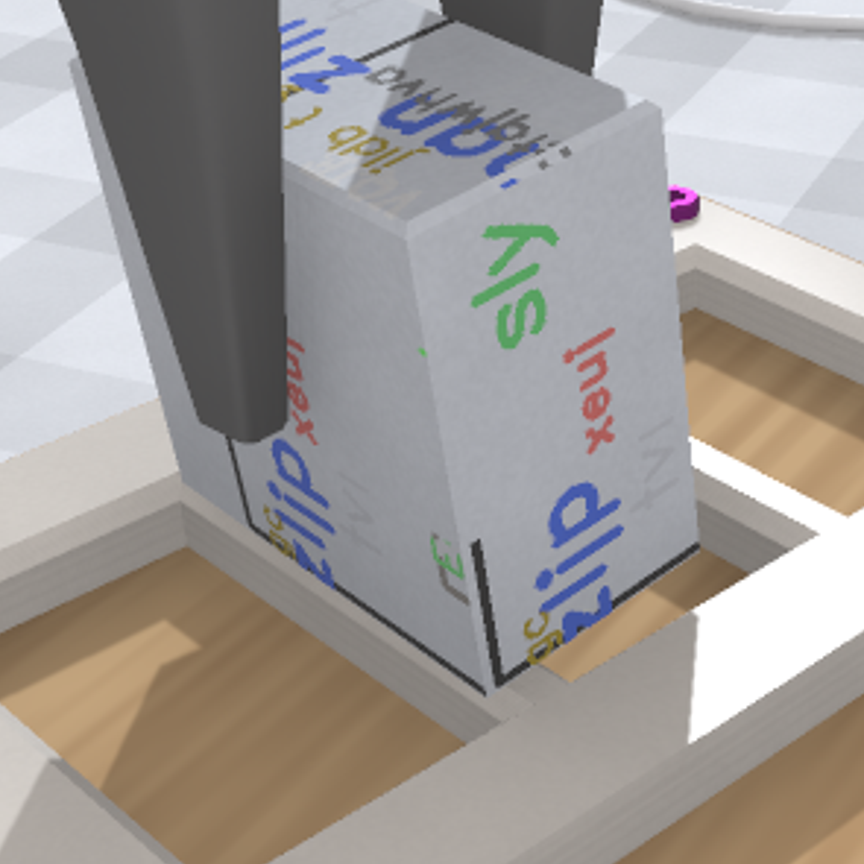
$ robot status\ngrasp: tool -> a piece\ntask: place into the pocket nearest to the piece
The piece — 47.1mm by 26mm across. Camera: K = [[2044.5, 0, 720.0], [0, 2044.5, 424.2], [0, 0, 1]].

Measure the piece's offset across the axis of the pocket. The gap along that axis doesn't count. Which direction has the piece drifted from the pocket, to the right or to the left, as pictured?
It has drifted to the left.
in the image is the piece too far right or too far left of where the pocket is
too far left
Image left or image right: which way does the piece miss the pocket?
Image left
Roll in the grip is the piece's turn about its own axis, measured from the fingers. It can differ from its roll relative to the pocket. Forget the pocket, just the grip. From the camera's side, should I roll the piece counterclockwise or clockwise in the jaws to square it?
counterclockwise
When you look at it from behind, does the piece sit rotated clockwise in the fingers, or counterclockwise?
clockwise
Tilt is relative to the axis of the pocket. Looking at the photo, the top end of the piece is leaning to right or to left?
left
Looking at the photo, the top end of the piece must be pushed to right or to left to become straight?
right
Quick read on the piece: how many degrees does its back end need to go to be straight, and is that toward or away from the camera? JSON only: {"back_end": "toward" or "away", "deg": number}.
{"back_end": "away", "deg": 5}
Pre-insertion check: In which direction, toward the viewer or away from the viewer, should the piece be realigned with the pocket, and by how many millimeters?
Away from the viewer, 7.2 mm
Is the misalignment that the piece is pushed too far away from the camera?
No
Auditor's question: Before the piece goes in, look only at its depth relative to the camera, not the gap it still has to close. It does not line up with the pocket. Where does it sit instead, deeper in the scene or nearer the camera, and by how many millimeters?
Nearer the camera, 7.2 mm
